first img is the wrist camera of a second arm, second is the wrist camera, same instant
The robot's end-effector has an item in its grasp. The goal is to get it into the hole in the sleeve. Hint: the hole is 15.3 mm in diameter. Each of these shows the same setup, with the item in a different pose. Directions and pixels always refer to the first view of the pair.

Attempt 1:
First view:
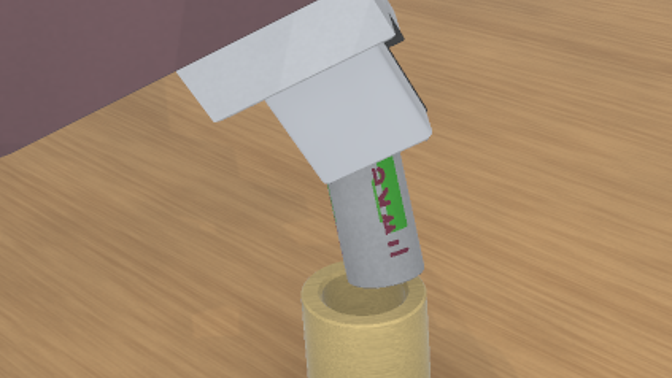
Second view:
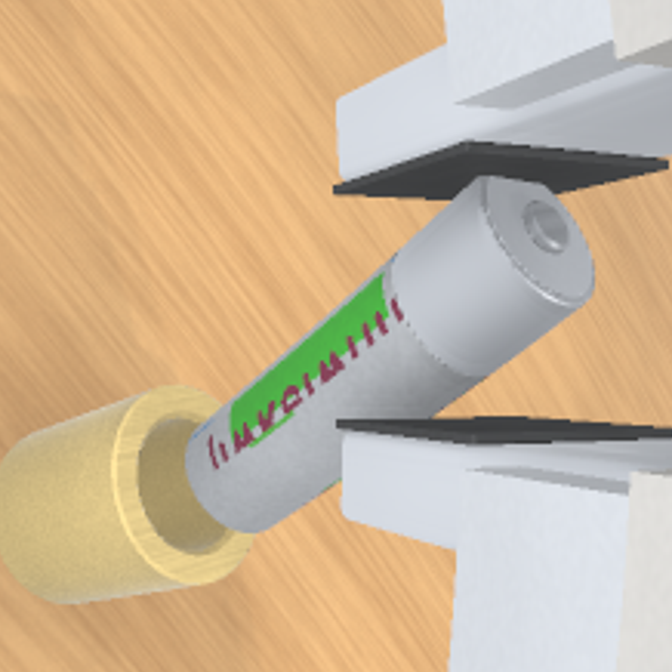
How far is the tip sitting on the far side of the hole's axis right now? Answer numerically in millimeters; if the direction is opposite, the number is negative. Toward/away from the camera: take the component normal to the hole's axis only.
0.5
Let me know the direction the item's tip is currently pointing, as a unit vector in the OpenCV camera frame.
[0.21, 0.98, 0.04]

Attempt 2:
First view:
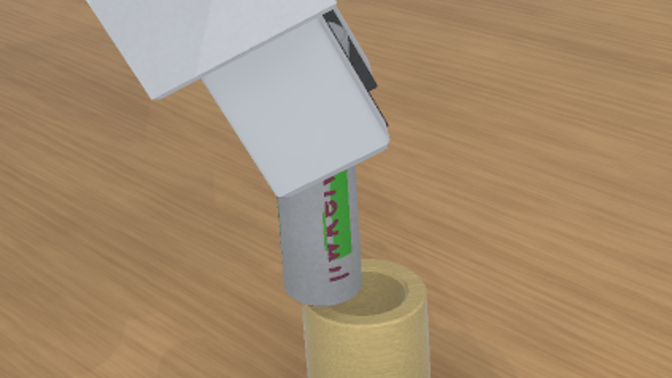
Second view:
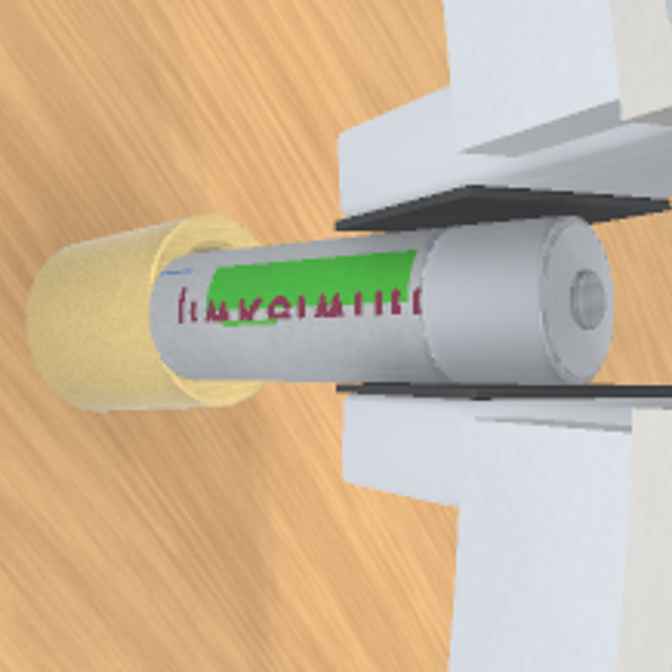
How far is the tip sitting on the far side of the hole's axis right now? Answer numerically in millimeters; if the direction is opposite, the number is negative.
-1.7
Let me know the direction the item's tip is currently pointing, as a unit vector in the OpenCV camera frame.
[0.10, 0.94, 0.34]

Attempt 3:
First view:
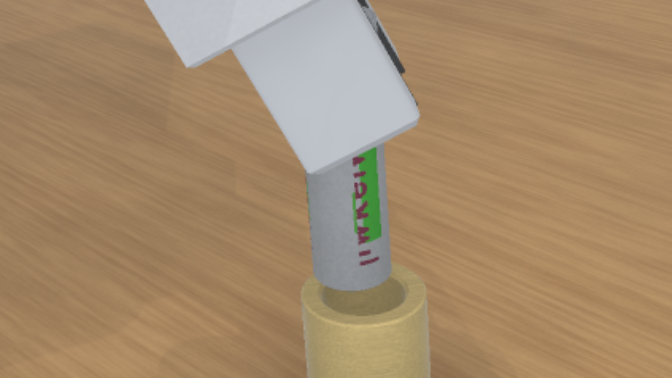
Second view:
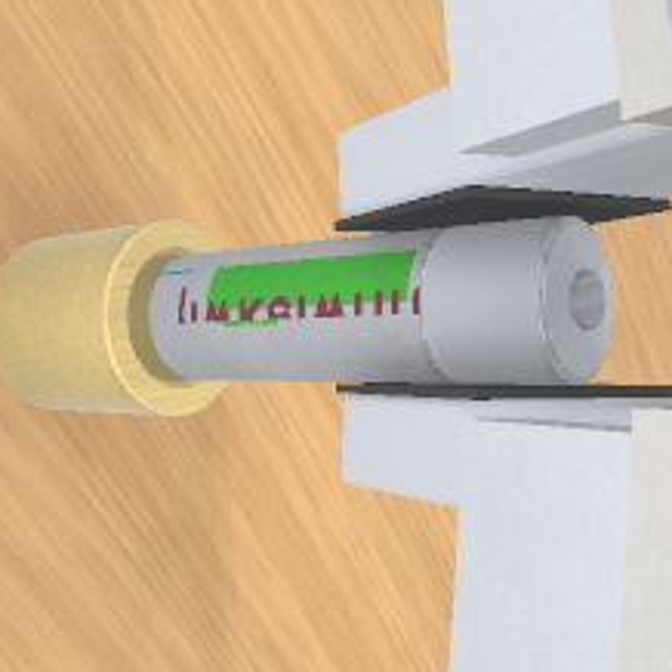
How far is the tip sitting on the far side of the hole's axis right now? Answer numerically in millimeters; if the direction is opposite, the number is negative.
-0.2
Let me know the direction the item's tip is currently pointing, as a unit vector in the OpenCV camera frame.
[0.10, 0.95, 0.29]

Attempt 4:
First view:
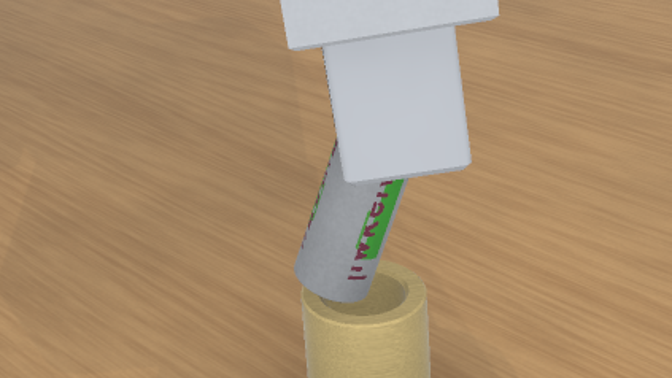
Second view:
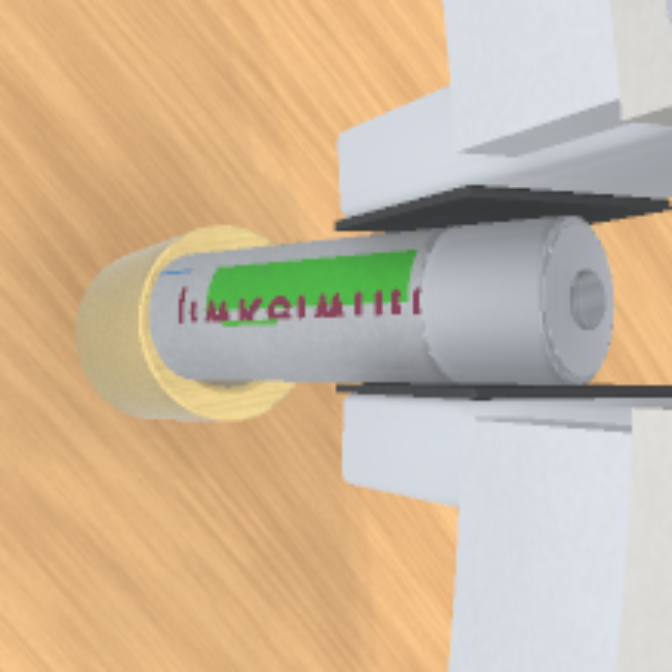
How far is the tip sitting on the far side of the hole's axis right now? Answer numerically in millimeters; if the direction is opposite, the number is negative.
0.1
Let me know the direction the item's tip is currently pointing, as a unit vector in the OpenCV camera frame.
[-0.25, 0.91, 0.32]

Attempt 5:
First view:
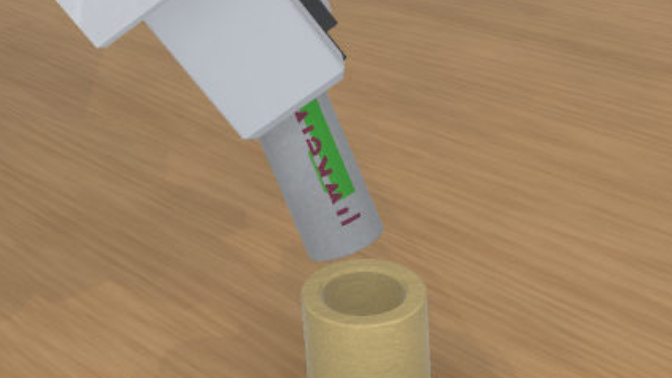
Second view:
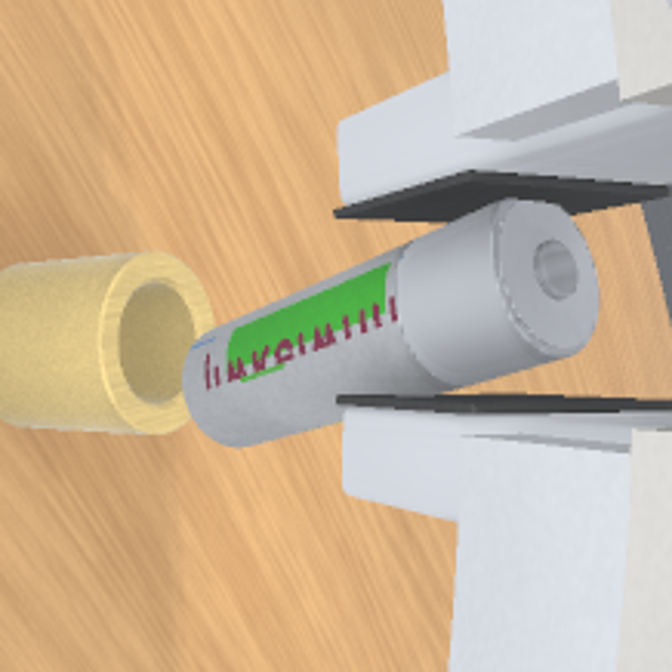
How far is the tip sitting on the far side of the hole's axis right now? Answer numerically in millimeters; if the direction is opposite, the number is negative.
-5.5
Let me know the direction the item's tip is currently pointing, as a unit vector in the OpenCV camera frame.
[0.39, 0.92, 0.05]

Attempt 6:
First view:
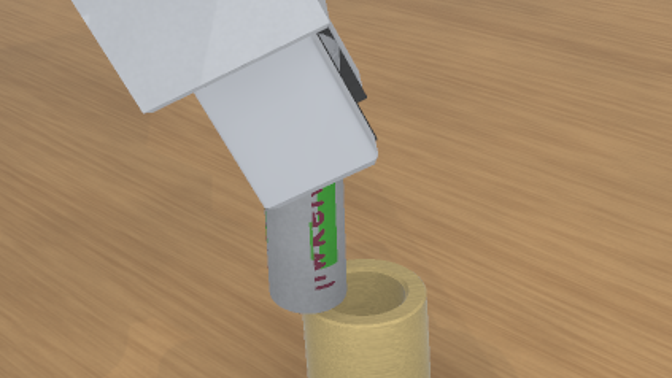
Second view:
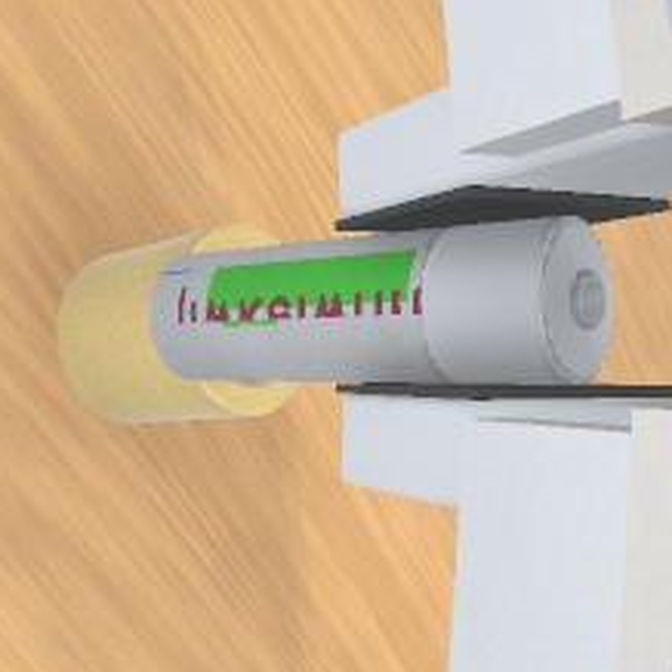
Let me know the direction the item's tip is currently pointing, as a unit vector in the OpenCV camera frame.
[0.07, 0.93, 0.36]
